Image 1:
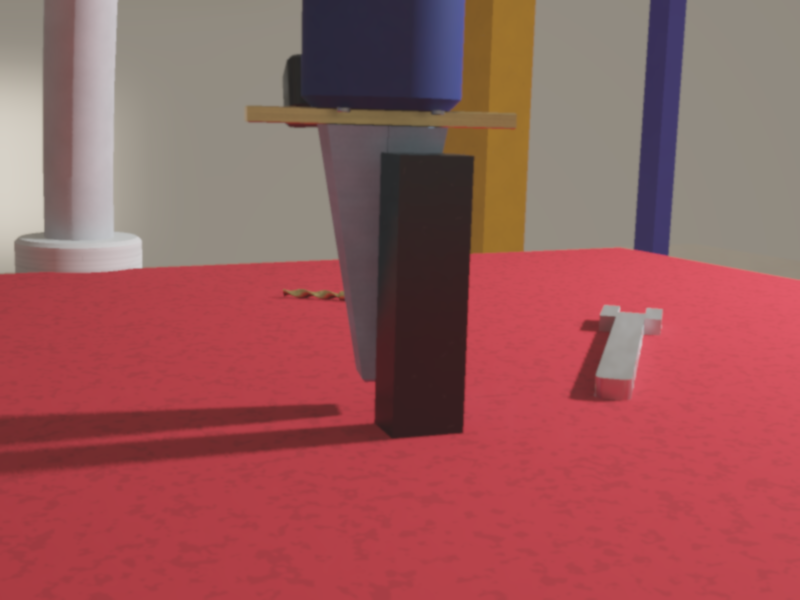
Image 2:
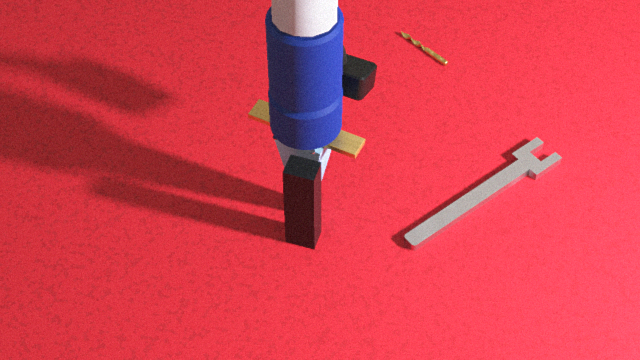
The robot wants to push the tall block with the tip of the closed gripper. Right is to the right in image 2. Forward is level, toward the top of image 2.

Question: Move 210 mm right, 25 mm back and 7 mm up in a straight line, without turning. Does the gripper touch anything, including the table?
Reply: No
